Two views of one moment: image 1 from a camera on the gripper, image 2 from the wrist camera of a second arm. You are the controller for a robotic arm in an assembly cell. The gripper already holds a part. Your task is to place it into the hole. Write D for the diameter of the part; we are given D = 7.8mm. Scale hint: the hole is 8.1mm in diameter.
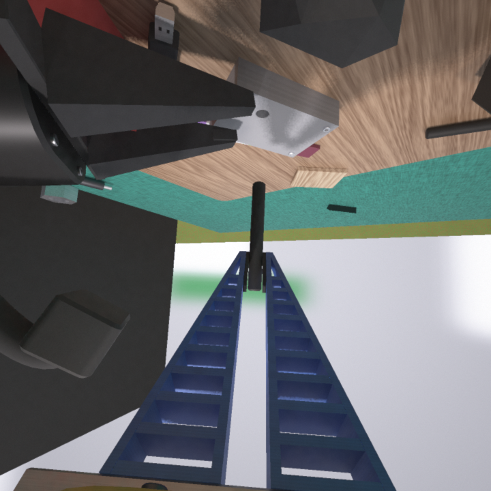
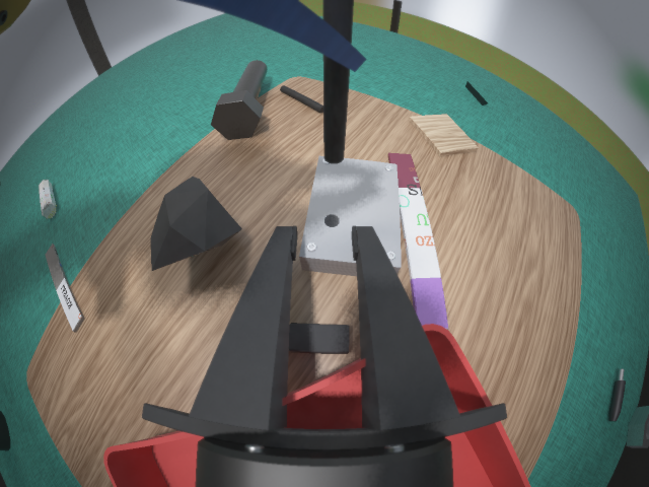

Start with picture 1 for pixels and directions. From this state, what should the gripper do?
It's lined up and straight, so push it straight in.
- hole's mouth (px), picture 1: (262, 114)
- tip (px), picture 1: (259, 183)
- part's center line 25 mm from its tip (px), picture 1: (257, 224)
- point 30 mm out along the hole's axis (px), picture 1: (260, 160)
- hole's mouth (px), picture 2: (331, 220)
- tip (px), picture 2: (333, 158)
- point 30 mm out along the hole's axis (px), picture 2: (333, 182)
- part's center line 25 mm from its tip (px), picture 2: (335, 104)
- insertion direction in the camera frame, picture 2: [0.01, 0.47, 0.88]
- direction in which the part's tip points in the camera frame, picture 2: [0.00, 0.47, 0.88]
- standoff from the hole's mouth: 44 mm
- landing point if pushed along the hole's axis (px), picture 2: (331, 220)
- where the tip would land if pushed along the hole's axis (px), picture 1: (262, 114)
